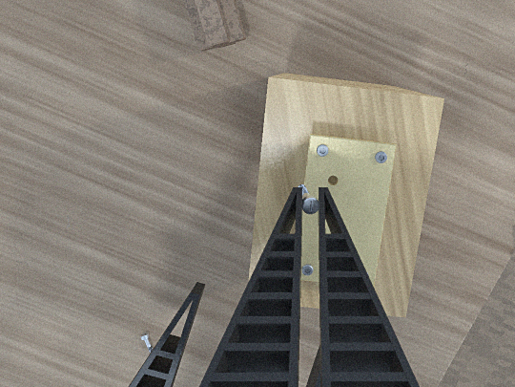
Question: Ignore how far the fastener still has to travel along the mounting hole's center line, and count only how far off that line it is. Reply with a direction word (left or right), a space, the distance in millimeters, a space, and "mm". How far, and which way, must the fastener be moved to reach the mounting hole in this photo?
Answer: right 12 mm
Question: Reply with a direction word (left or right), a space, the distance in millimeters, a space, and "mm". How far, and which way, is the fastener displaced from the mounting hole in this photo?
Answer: left 12 mm
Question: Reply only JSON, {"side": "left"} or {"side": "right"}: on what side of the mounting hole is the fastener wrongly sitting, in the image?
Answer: {"side": "left"}
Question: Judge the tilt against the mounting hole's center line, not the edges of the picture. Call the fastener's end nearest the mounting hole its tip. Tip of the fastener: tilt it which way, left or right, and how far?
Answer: 10° to the right
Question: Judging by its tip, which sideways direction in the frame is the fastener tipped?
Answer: Left
